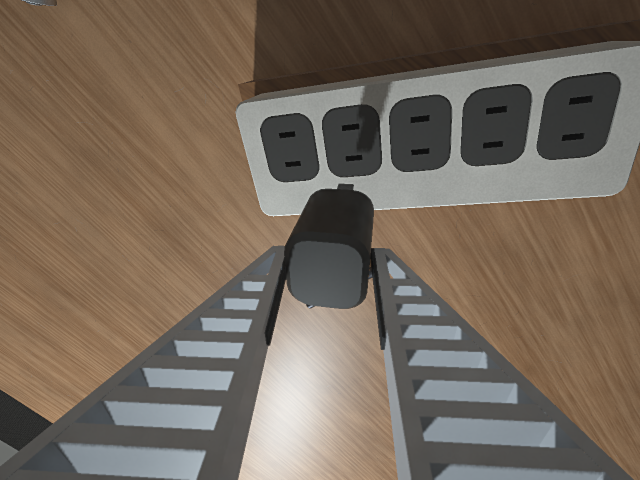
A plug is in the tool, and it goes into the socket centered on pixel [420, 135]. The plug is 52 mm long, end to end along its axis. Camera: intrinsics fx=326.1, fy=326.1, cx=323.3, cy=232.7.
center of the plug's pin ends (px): (346, 199)
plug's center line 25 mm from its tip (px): (338, 229)
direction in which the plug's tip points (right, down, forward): [0.17, -0.50, 0.85]
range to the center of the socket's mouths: 13.9 cm
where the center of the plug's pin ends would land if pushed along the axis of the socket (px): (348, 189)
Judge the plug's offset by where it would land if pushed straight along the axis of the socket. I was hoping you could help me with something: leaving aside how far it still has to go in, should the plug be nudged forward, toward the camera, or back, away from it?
forward
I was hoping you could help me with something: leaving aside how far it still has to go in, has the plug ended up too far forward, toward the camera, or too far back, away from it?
back
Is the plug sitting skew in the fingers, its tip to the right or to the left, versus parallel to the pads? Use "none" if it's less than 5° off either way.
right
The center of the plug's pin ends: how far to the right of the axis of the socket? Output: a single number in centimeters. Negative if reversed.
-2.8
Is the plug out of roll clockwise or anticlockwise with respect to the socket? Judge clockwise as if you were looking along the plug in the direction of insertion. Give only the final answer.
clockwise
